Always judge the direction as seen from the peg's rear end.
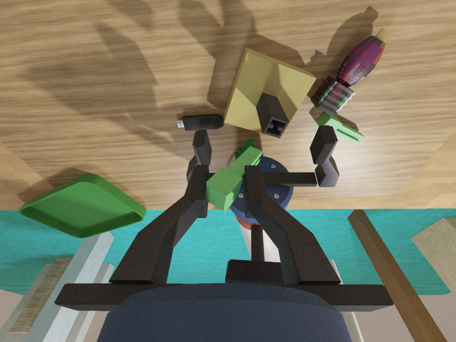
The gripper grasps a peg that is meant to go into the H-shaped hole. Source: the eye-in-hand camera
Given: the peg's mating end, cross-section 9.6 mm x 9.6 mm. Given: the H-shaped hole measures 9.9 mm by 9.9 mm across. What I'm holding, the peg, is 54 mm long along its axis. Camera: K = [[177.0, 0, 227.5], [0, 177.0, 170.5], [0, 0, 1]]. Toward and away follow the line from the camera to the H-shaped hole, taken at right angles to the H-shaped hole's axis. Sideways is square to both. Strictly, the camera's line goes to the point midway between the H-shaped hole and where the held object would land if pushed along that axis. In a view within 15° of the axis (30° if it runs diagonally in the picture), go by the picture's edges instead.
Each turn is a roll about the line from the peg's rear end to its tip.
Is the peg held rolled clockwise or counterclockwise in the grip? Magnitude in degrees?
Clockwise, 8.6°
